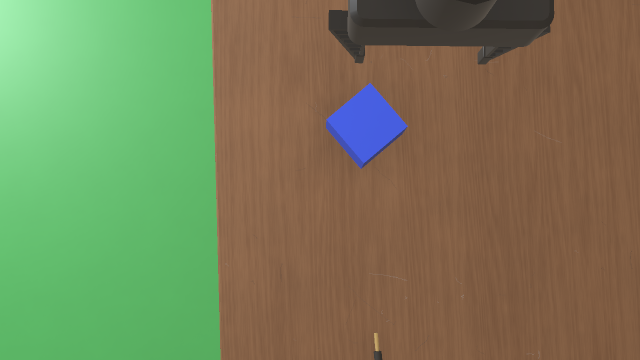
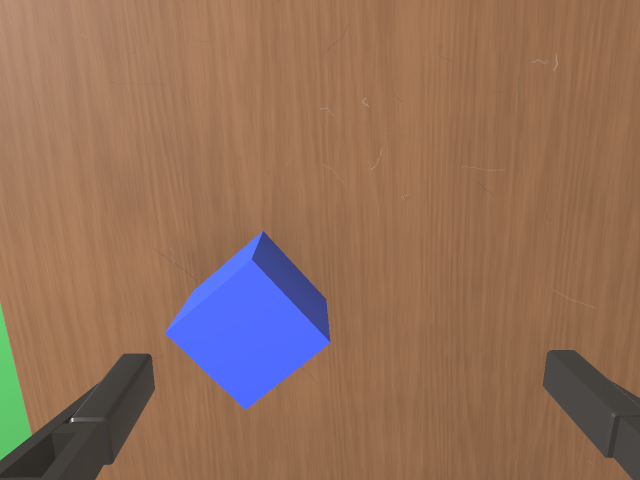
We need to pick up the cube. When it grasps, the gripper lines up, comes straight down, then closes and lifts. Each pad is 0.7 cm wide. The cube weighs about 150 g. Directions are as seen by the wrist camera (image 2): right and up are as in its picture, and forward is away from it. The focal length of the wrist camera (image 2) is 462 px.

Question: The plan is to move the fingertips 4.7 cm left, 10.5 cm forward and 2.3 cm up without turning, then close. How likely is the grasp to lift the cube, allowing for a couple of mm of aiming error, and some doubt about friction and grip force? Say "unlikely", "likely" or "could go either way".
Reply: unlikely

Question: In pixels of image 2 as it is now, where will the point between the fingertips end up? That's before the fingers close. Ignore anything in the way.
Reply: (236, 257)

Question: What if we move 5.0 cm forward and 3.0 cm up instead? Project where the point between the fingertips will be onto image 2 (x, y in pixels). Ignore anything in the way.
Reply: (341, 245)

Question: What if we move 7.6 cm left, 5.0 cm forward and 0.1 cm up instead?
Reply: (124, 328)
